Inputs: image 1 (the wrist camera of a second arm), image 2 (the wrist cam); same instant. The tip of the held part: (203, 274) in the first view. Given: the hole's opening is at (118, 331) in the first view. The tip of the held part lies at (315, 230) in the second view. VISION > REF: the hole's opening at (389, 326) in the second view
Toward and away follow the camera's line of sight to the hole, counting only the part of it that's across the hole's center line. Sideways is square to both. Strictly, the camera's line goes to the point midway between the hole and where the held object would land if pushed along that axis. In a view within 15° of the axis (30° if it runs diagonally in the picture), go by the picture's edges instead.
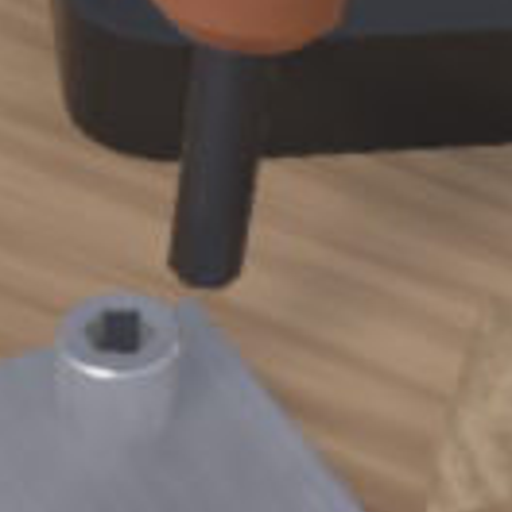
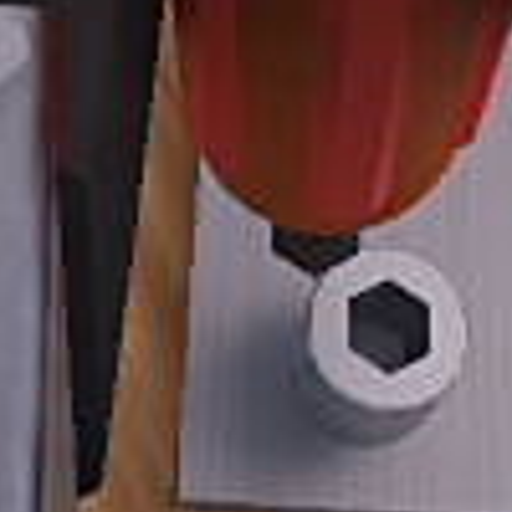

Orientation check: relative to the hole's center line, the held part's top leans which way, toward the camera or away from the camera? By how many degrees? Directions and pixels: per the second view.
Toward, 8.7°
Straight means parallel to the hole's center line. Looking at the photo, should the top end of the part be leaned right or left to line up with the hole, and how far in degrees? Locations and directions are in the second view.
Right, 5.6°
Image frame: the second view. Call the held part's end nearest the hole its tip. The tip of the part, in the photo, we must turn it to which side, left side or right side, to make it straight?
left
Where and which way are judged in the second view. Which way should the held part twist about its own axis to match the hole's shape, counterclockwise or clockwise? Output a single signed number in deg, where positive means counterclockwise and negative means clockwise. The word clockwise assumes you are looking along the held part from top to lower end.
0.0
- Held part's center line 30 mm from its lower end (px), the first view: (237, 45)
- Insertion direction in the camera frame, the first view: [-0.03, 0.69, 0.72]
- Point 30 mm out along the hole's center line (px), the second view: (468, 208)
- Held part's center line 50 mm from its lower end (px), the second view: (334, 21)
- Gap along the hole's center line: 10 mm
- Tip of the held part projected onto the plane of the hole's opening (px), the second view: (296, 266)
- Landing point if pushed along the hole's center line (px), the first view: (201, 333)
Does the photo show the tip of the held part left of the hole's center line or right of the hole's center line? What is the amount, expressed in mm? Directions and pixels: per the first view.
Right, 10 mm
